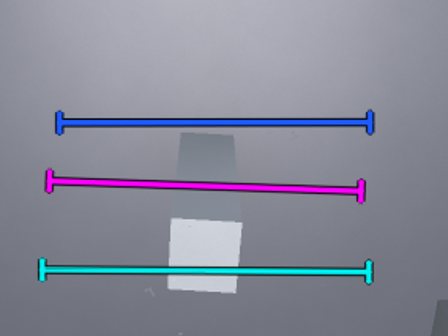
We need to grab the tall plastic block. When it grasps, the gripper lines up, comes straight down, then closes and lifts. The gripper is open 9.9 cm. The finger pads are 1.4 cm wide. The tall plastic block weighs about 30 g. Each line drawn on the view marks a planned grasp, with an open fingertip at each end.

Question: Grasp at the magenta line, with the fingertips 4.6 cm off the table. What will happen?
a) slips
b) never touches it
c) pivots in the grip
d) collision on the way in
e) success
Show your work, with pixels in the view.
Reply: Open fingertips: (49, 180) and (361, 191)
Way in: clear.
The fingers overlap it by 2.5 cm from their tips.
Width at the pads: 1.9 cm
Once gripped, the pads press on it head-on.
Weight: about 30 g
Center of mass: (204, 202), 1.0 cm horizontally from the middle of where it's gripped
The pads can hold that.
Answer: e
